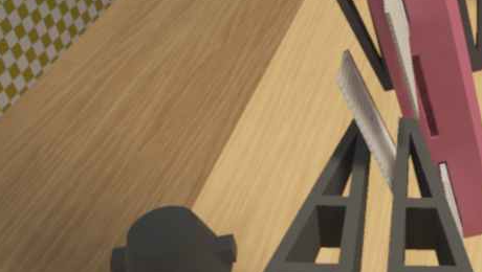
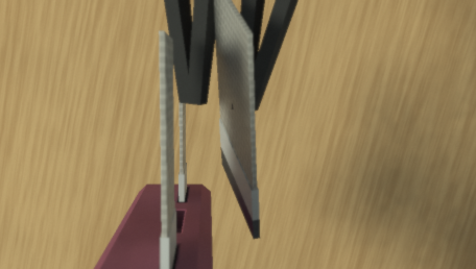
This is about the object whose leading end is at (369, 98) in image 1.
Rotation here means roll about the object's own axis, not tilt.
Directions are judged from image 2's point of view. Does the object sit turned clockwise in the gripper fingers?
No

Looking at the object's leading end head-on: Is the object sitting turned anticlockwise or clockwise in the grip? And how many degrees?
26° clockwise

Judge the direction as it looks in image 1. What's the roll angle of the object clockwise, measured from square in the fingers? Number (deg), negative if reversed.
-26
